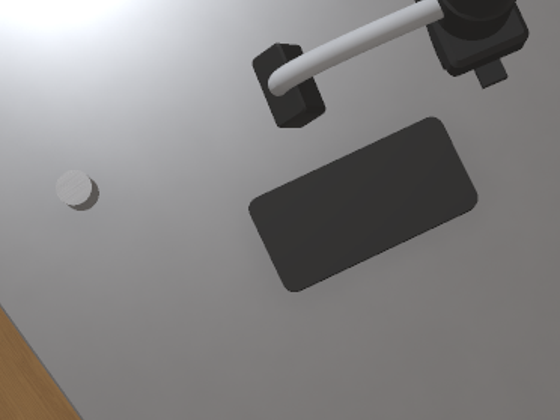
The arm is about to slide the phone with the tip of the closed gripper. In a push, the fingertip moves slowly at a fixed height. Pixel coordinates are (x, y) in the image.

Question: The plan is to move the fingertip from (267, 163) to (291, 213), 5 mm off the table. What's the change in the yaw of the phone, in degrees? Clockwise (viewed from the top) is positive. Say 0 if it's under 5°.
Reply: -14

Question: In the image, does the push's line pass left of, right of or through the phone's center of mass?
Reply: Left of it

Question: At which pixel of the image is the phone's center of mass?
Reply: (363, 204)

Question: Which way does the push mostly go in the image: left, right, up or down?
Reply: down
